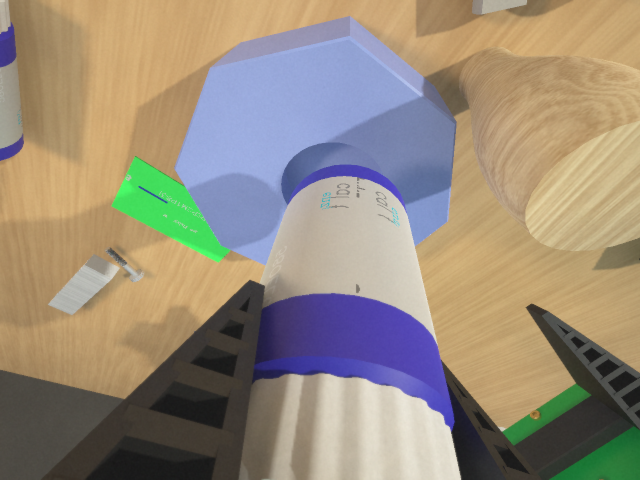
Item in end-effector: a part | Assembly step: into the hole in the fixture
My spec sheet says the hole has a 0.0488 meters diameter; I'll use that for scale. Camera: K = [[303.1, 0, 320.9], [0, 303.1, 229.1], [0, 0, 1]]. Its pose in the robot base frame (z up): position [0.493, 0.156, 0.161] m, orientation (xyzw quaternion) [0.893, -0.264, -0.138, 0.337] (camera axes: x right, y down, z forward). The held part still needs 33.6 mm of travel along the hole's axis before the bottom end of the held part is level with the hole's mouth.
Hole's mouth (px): (332, 190)
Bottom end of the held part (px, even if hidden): (345, 216)
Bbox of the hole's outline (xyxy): [281, 142, 385, 228]
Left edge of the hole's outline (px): (281, 188)
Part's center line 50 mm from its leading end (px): (338, 337)
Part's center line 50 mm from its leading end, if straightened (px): (343, 349)
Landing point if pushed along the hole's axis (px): (346, 167)
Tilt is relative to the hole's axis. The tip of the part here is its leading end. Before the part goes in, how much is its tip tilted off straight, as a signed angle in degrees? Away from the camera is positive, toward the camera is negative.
+6°
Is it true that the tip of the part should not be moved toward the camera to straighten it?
No
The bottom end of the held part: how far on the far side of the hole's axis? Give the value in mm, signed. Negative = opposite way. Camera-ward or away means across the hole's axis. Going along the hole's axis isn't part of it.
-12.7
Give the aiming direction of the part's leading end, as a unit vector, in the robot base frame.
[-0.04, -0.10, -0.99]
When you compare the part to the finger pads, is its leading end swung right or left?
Right
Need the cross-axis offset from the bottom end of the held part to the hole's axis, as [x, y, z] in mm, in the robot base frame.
[-12.0, -7.2, 0.0]
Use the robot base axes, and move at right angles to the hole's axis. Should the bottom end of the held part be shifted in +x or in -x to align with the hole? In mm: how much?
-x, 12.0 mm
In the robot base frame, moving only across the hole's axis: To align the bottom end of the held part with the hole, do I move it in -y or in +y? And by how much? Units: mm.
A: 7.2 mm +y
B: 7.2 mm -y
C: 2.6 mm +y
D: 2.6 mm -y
B
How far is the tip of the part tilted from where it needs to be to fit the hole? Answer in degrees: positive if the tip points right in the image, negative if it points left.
+2°
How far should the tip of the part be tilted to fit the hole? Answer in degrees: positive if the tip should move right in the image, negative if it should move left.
-2°
